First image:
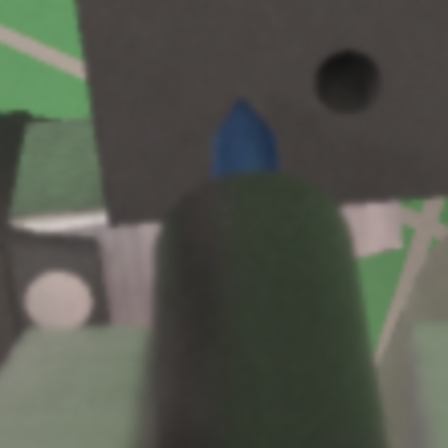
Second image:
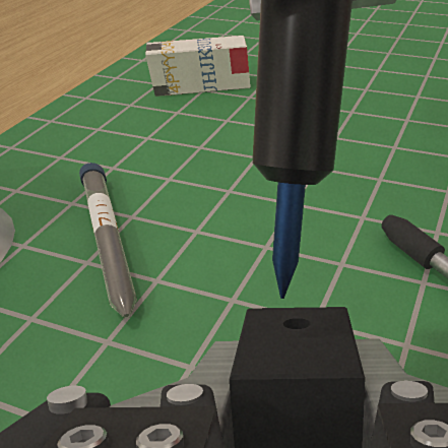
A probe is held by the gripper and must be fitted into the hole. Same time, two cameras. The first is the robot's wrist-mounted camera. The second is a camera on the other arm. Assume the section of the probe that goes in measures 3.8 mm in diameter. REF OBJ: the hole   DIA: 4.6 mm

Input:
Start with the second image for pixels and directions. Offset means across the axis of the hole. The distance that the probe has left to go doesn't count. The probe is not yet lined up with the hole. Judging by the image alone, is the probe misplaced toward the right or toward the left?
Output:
Toward the left
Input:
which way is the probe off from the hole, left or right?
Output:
left
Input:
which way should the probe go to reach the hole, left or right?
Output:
right
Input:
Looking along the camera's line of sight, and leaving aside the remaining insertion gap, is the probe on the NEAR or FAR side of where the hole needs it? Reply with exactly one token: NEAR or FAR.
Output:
NEAR
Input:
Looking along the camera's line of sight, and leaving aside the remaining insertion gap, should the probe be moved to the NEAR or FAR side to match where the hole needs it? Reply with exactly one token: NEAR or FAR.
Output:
FAR
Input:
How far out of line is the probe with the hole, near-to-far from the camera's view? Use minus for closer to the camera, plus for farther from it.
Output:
-6.7 mm
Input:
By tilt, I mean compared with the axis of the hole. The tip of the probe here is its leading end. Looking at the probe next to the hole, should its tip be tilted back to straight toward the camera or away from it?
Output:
Its tip should be tilted back away from the camera.
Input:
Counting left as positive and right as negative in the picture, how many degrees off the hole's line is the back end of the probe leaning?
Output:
-6.1°
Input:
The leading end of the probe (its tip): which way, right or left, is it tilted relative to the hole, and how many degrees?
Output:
Left, 6.1°
